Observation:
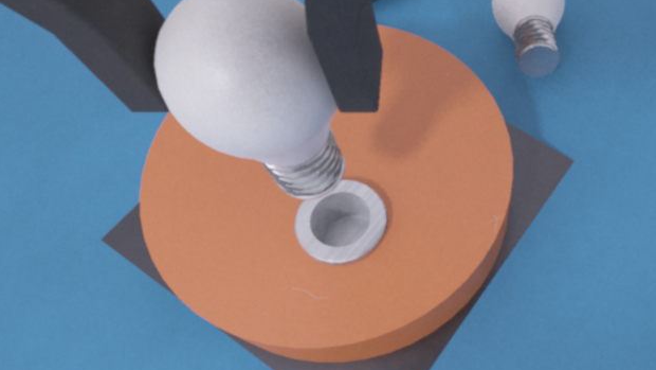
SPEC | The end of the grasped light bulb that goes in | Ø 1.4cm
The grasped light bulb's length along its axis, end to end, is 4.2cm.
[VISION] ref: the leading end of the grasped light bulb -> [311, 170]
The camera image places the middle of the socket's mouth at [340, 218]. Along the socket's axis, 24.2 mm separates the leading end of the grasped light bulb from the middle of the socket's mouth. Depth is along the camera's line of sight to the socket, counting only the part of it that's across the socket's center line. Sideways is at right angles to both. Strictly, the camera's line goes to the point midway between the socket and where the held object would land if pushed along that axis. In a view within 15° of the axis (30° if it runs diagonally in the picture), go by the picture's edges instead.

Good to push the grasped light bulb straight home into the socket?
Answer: Yes. It's lined up and straight, so slide it straight in.
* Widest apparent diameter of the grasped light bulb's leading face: 69 px
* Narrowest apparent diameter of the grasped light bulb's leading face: 58 px
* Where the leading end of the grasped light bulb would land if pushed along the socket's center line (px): [339, 218]
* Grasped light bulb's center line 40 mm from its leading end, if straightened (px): [224, 23]
